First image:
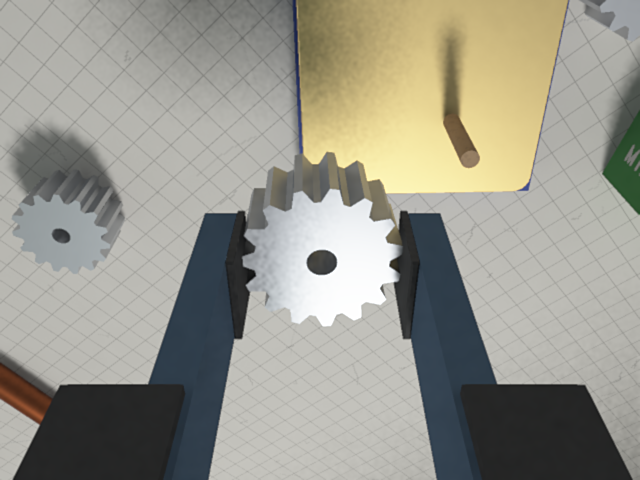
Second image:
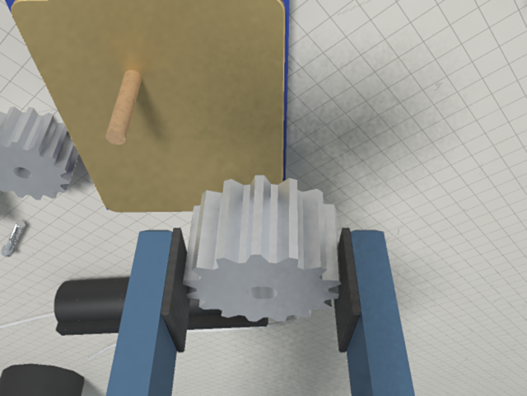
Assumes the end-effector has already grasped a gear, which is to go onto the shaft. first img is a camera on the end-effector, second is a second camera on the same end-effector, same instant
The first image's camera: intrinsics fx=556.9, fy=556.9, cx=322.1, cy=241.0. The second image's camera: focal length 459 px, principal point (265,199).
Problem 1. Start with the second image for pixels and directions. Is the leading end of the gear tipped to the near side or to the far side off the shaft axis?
Near side

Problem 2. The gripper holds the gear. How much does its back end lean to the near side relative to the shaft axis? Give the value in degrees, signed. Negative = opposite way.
-3.1

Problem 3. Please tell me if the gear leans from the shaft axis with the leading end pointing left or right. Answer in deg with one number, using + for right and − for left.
1.1

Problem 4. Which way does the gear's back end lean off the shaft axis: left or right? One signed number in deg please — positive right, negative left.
-1.1

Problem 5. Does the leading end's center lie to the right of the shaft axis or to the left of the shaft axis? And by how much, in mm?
Right, 39.3 mm

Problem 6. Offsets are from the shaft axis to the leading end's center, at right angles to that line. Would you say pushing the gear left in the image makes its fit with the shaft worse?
No

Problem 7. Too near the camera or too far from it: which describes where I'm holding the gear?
Too near the camera.

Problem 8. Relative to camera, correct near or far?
Far
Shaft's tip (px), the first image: (470,159)
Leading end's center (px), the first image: (319,218)
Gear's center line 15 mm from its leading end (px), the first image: (321,254)
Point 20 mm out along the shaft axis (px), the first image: (488,196)
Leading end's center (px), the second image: (265,219)
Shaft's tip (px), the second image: (115,137)
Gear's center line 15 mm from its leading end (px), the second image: (262,279)
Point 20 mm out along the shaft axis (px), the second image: (99,195)
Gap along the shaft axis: 28.2 mm
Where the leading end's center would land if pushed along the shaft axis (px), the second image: (265,134)
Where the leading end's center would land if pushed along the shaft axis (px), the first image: (320,163)
